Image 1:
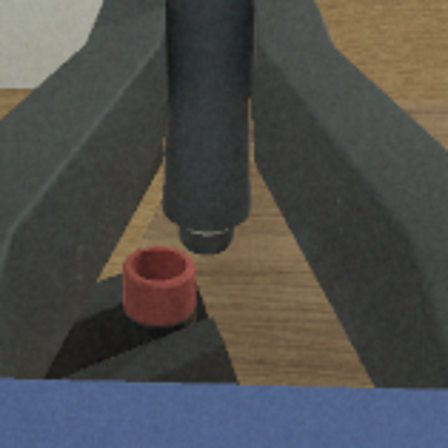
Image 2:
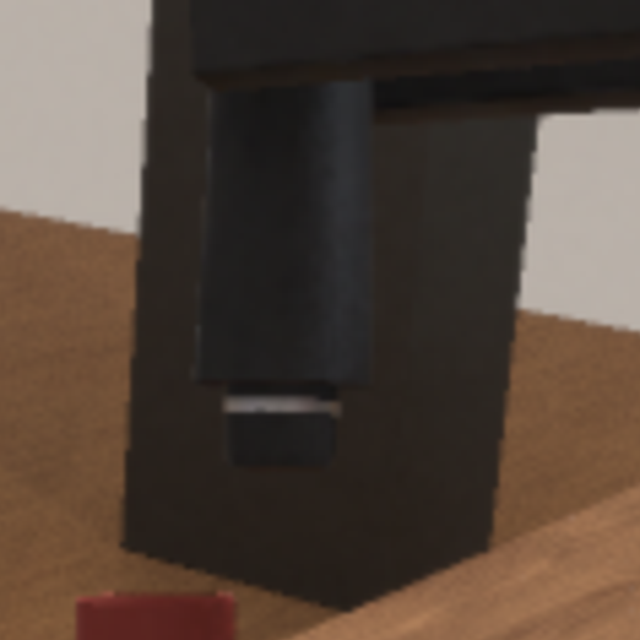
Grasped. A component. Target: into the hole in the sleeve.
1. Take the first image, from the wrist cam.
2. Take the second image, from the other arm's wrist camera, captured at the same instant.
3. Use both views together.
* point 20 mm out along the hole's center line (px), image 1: (158, 142)

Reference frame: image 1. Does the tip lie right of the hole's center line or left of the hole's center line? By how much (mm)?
right, 7 mm

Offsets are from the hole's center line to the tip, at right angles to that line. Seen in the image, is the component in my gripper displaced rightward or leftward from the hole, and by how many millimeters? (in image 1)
Rightward, 7 mm
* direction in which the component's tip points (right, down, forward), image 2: [-0.03, 1.00, 0.05]

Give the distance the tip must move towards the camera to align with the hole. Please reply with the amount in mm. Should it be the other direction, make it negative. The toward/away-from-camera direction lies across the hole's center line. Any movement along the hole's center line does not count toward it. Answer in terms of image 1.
-7

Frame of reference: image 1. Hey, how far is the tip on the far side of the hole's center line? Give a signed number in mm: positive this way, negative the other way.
-7
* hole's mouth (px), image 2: (155, 595)
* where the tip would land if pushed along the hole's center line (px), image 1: (205, 293)
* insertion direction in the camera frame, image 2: [0.01, 1.00, 0.04]
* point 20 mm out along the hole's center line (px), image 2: (153, 294)
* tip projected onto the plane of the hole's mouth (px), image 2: (280, 593)
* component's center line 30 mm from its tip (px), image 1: (209, 47)
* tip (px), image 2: (279, 467)
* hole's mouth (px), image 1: (158, 264)

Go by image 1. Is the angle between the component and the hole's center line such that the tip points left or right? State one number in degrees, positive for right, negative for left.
0

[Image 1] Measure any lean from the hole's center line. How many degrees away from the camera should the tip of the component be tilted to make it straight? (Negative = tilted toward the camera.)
-2°

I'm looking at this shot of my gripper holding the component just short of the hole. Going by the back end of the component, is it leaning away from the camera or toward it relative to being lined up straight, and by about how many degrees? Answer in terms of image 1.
Toward the camera, 2°
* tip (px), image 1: (205, 241)
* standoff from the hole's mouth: 9 mm

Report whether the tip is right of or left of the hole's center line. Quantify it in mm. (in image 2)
right, 8 mm

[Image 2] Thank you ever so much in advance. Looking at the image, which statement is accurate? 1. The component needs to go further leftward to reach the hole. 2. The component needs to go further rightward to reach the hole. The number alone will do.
1
